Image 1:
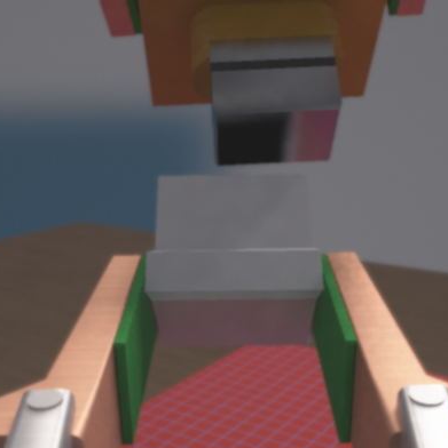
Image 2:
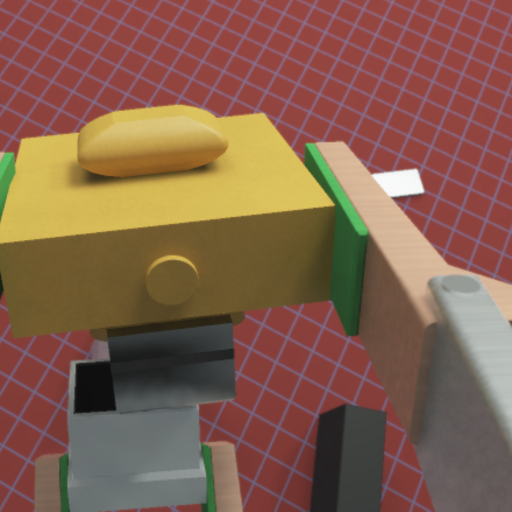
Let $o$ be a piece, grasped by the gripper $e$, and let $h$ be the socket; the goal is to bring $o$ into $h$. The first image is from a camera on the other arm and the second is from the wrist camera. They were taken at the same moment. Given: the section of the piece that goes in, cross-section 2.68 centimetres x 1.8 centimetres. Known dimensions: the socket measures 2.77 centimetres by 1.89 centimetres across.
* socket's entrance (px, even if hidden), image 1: [232, 204]
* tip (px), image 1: [275, 139]
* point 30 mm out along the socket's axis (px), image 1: [231, 102]
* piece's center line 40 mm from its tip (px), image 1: [261, 8]
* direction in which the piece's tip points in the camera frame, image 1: [0.06, 0.90, -0.44]
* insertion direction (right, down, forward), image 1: [0.00, 0.90, -0.44]
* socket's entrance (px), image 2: [131, 383]
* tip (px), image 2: [172, 382]
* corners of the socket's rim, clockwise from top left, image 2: [77, 364], [181, 357], [189, 403], [75, 412]
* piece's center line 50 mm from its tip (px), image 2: [155, 186]
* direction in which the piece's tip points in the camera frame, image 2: [0.08, 0.91, 0.40]
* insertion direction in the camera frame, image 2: [0.03, 0.92, 0.40]
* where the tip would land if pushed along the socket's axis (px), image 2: [173, 412]
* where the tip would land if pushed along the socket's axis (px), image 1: [277, 171]
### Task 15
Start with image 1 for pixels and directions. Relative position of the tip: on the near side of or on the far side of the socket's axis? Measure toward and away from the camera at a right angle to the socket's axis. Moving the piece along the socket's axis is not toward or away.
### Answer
near side
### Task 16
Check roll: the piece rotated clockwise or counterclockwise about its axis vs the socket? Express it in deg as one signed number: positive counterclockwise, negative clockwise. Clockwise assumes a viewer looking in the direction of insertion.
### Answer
1
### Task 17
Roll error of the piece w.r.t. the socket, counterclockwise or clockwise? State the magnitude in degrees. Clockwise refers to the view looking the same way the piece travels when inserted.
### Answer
counterclockwise, 1 degree
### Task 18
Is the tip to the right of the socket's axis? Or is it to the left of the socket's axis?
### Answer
right
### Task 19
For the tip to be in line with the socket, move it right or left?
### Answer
left
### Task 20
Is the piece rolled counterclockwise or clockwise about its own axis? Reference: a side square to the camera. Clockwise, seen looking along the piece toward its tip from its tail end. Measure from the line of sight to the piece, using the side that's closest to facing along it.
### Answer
counterclockwise
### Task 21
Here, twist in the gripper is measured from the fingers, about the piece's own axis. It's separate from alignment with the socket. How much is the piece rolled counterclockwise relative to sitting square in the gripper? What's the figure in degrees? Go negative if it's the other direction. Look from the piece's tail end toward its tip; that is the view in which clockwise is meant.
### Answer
5
